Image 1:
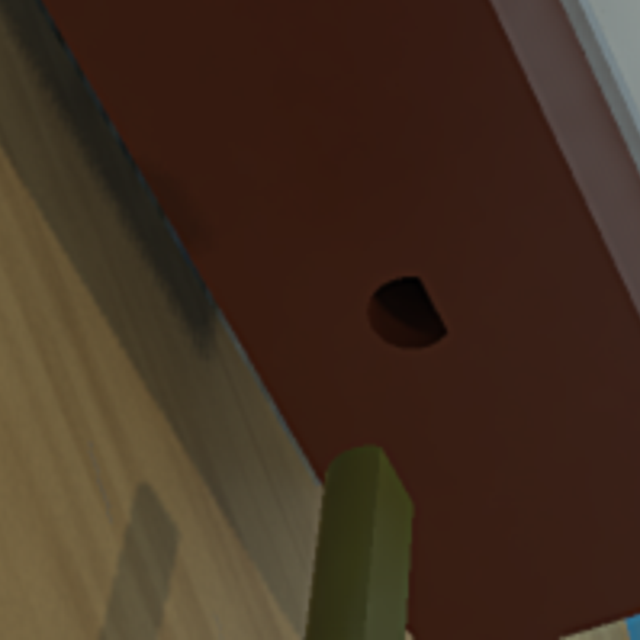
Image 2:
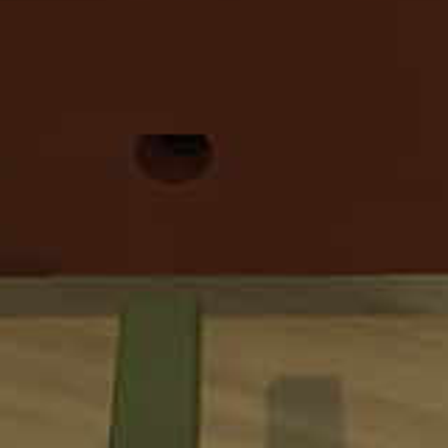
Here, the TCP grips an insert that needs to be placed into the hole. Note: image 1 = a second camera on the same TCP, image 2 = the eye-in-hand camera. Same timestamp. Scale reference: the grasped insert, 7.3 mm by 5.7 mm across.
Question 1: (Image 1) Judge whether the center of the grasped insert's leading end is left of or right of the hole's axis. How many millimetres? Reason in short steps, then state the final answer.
Tip at [372, 483], hole at [410, 313]
Gap along the axis ≈ 20.1 mm
Pushed straight in, it lands at [385, 321]
Its miss has a component of 25.2 px left
Scale that way ≈ 11.63 px/mm
Offset = 25.2 / 11.63 = 2.2 mm
So: left, 2.2 mm
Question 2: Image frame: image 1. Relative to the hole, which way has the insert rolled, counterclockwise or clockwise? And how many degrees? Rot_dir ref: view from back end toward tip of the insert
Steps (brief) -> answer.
Across its tip, its midline runs from [338, 494] to [406, 472]
Matched to the hole, that would run from [338, 494] to [406, 472]
So it's rolled about 0°
So: 0 degrees
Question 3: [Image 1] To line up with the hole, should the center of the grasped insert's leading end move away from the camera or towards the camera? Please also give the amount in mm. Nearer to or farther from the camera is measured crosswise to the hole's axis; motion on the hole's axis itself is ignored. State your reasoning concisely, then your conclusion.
Image 1: tip at [372, 483], hole at [410, 313]
Image 2: tip at [161, 314], hole at [173, 153]
Let g be the gap along the axis, d the offset away from image 1's camera, and s the offset to the right in image 1
s ≈ -2.2 mm
In image 1 it looks 12.7 mm out along the axis: 0.59 g + 0.81 d + 0.01 s = 12.7
In image 2 it looks 0.2 mm across the axis (right is positive): 0.93 d + 0.36 s = 0.2
Solving: g = 20.1 mm, d = 1.1 mm
So: towards, 1.1 mm
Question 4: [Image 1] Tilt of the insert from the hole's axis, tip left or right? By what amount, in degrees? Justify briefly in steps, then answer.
Tip at [372, 483]
10 mm back along its center line: [363, 584]
If it were straight, that would be at [364, 582]
The difference has a component of 1.2 px left
At about 14.2 px/mm, that's 1.2 / 14.2 = 0.1 mm
Its back end leans asin(0.1 / 10) = 1° that way, so its tip points right
So: right, 1 degree
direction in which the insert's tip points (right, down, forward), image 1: [0.05, -0.40, 0.91]
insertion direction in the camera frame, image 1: [0.04, -0.38, 0.92]
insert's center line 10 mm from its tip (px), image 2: [156, 401]
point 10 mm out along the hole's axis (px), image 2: [167, 217]
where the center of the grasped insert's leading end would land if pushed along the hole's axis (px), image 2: [173, 173]
